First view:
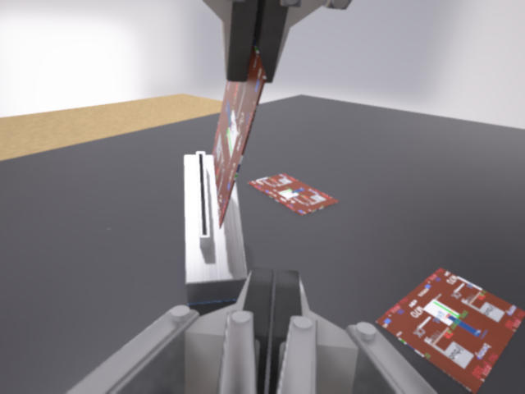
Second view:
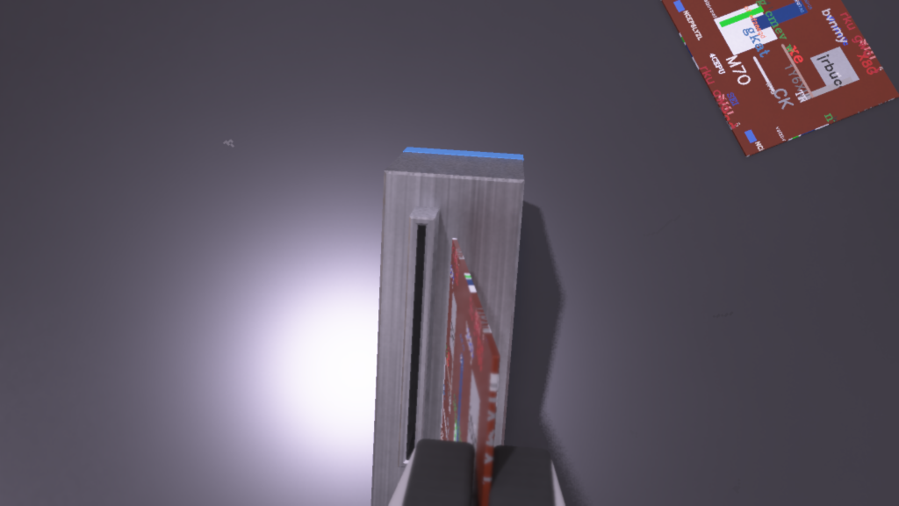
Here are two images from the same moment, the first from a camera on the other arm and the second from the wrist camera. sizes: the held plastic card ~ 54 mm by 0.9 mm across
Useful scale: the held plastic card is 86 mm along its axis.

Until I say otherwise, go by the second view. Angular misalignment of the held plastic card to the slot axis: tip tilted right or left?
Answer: left
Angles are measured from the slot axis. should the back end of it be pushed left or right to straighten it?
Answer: left
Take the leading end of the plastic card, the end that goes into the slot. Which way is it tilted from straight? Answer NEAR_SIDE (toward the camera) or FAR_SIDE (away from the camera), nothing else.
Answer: FAR_SIDE
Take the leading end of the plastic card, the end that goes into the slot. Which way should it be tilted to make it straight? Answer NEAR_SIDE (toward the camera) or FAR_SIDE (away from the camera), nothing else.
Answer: NEAR_SIDE
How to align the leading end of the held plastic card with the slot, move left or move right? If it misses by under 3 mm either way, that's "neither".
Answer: left
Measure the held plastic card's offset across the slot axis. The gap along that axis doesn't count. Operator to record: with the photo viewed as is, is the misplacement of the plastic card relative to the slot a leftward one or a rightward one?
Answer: Rightward
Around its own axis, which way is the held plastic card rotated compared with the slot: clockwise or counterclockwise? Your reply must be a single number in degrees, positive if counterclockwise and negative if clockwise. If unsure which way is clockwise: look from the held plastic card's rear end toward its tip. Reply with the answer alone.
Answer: 0
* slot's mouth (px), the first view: [202, 190]
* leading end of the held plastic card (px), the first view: [216, 188]
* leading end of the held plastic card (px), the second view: [447, 361]
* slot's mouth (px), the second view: [415, 347]
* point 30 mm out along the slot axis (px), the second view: [397, 402]
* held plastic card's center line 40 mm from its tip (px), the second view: [457, 431]
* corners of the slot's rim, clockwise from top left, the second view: [417, 227], [425, 228], [413, 459], [405, 459]
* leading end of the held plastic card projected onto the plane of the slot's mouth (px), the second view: [448, 355]
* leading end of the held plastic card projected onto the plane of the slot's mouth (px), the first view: [215, 192]
